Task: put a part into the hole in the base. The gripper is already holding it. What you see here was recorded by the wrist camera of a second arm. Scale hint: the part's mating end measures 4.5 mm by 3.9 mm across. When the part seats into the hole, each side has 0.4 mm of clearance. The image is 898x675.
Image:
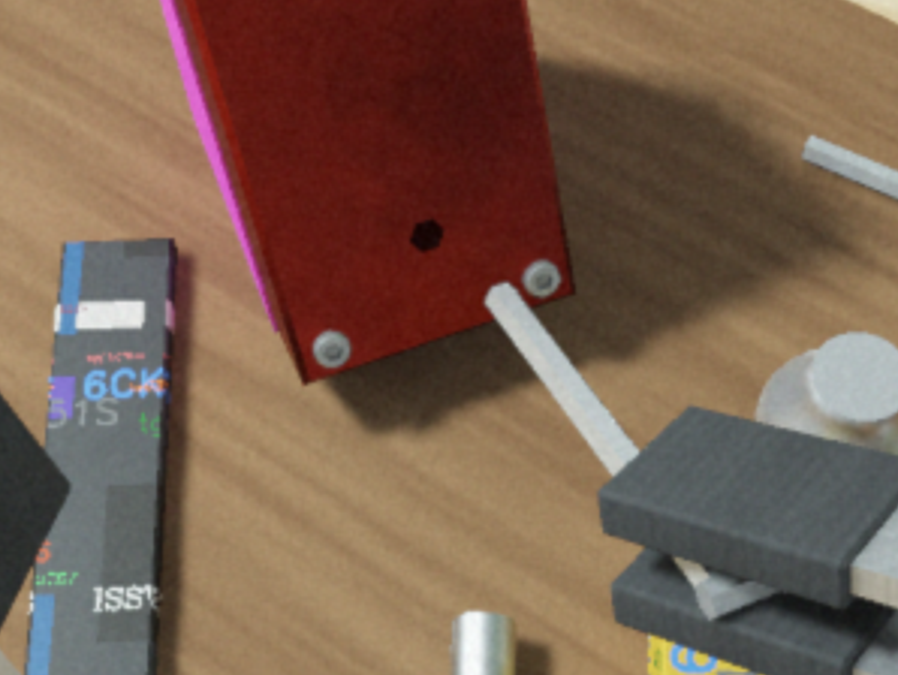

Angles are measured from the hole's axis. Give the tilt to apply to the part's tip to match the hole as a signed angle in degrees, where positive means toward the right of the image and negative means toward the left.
+5°
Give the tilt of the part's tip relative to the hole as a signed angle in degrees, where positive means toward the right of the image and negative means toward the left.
-5°
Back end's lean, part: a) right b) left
a
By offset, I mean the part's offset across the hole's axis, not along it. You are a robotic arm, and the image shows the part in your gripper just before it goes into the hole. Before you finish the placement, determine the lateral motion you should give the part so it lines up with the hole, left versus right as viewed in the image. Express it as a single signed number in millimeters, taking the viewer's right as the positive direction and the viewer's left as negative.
-3.2 mm
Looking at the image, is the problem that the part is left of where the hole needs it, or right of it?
It's right of it.
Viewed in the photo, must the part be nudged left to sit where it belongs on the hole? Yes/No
Yes
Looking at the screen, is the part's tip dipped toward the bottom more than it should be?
No
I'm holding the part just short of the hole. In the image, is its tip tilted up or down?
Up
